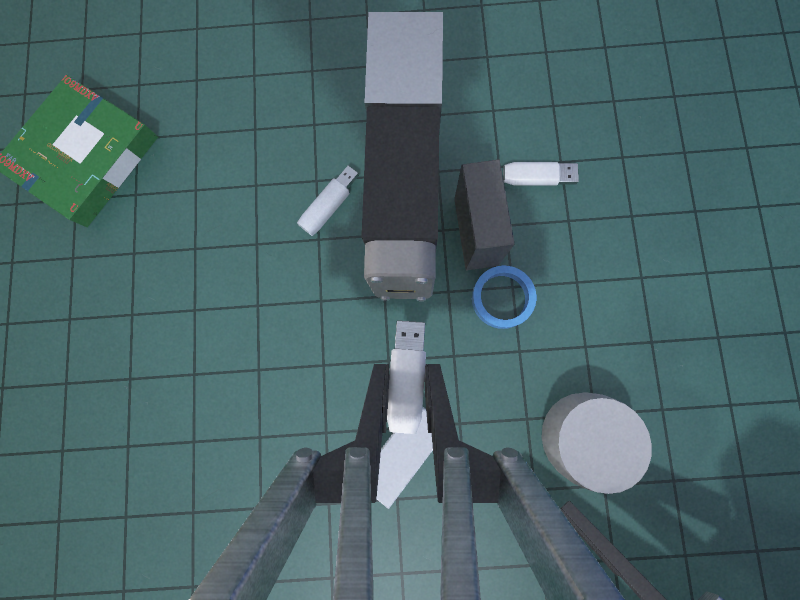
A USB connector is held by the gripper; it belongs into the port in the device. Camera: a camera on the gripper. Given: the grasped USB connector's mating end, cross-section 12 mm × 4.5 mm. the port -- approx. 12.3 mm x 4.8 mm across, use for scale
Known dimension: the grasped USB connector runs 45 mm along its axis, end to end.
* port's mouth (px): (400, 291)
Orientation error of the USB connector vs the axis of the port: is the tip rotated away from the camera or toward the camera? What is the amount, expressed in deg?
away, 2 degrees
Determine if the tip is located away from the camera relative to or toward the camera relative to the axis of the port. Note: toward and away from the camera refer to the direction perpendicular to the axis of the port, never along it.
toward
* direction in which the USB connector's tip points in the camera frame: [0.07, -0.98, 0.19]
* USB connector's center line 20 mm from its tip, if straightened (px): (409, 369)
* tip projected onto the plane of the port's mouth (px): (411, 284)
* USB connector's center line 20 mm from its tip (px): (407, 369)
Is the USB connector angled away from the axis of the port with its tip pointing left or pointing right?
right
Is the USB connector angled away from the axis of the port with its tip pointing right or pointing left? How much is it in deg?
right, 3 degrees
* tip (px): (411, 322)
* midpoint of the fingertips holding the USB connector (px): (406, 375)
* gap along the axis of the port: 16 mm
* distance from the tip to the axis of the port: 18 mm
